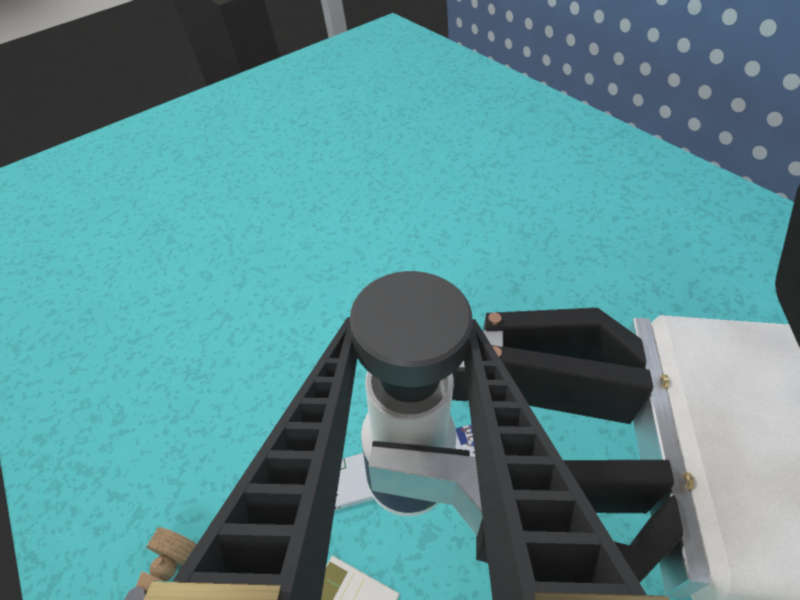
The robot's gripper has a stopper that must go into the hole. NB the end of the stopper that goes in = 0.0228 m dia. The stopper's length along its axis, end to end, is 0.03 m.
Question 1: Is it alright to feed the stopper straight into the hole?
Yes. It's lined up and straight, so guide it straight in.
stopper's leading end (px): (410, 376)
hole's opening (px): (409, 380)
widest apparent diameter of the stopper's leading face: 60 px
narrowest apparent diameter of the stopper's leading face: 51 px
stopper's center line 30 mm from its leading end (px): (411, 313)
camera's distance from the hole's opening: 16.7 cm
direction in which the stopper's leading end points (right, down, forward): [0.01, 0.64, 0.76]
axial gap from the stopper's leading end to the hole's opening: 2.7 mm
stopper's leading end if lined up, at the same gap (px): (409, 375)
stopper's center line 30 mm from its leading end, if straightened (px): (411, 313)
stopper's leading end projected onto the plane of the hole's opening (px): (410, 380)
